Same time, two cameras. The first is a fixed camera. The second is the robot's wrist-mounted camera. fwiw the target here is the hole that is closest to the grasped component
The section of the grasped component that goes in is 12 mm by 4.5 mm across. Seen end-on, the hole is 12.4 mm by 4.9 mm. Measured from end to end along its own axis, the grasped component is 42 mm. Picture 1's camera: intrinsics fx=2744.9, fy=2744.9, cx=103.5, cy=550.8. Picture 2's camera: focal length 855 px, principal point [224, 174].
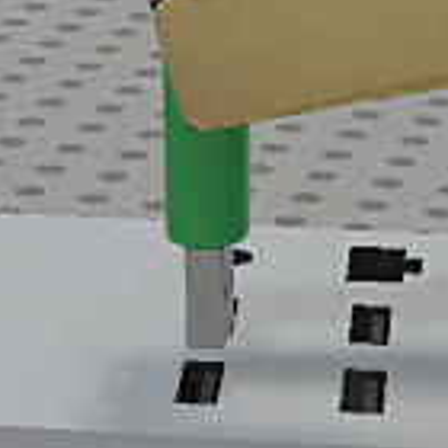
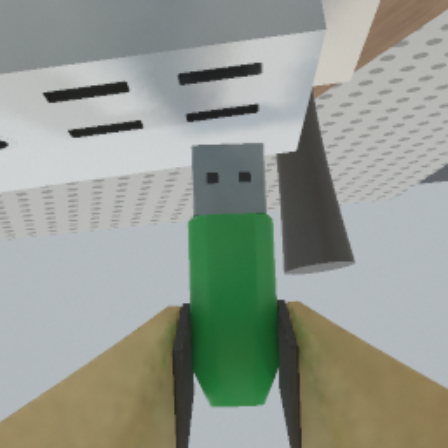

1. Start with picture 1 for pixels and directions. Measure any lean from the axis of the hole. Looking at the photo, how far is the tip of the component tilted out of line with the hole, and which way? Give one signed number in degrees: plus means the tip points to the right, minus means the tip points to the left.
2°
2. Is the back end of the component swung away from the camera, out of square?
Yes
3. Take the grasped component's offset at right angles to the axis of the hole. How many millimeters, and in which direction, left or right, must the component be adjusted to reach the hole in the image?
1 mm, left
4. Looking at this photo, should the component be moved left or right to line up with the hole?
It should be moved left.
